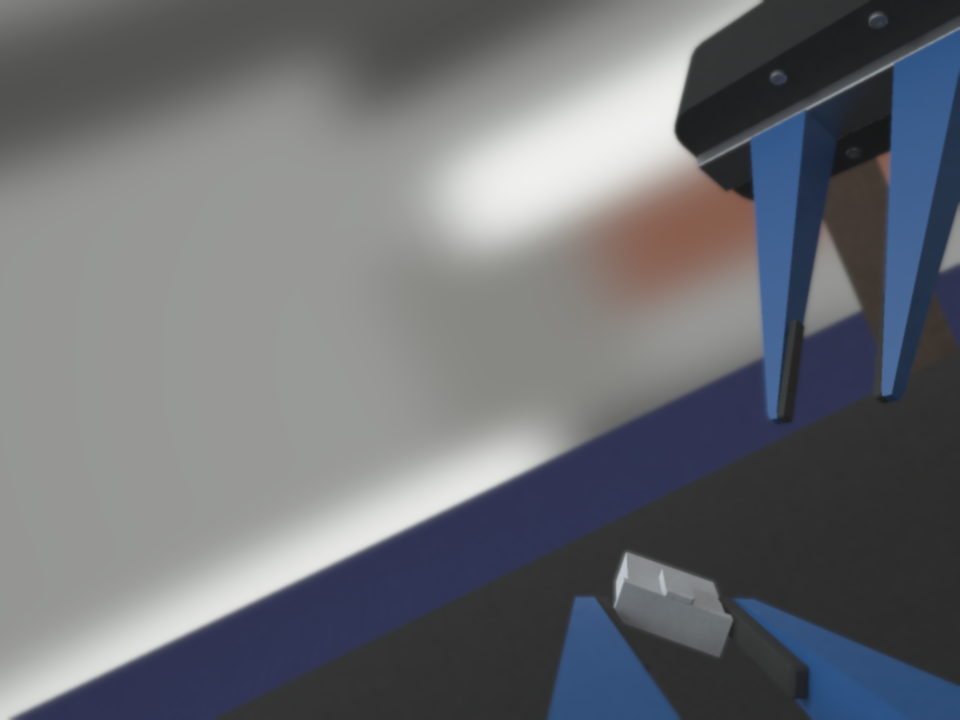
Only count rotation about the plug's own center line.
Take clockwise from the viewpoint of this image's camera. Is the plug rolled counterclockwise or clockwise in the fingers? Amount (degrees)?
Clockwise, 17°

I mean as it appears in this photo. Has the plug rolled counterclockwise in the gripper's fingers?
No

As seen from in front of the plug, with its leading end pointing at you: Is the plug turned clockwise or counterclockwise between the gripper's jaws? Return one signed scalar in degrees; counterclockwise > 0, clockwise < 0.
17

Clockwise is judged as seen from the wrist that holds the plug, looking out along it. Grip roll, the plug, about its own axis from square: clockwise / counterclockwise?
Clockwise
